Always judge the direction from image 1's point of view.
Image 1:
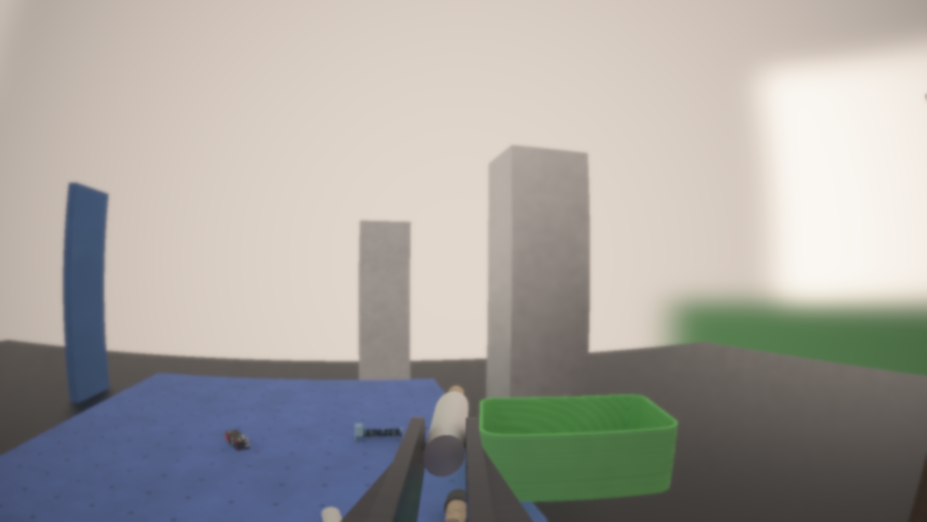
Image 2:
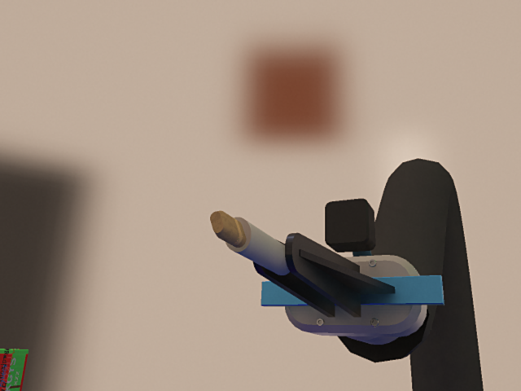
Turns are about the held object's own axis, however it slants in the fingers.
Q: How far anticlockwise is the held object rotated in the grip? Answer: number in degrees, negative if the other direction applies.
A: -24
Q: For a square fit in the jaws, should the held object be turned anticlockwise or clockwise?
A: Anticlockwise
